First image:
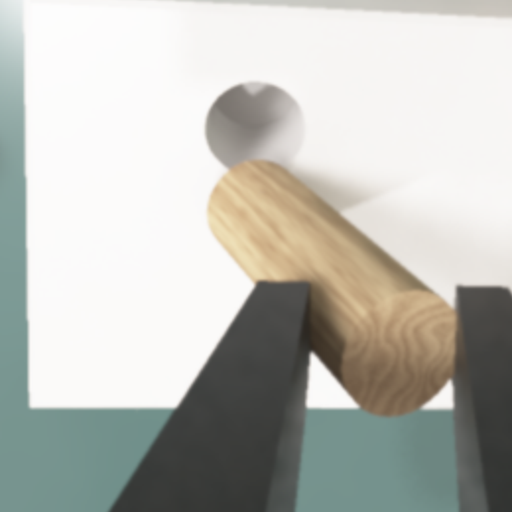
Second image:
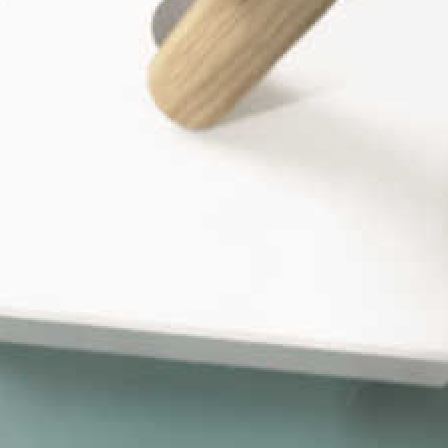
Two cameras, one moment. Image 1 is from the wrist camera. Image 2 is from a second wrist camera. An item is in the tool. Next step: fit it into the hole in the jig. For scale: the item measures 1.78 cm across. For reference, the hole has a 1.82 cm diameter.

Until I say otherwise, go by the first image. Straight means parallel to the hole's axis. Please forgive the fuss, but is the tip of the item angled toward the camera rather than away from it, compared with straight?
No
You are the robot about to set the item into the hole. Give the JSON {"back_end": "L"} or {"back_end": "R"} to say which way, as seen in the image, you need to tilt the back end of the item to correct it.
{"back_end": "L"}
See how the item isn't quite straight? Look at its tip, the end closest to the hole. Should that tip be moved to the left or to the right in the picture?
Right
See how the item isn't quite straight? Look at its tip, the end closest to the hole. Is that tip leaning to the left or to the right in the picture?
Left
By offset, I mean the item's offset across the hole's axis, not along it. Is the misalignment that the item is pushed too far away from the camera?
Yes
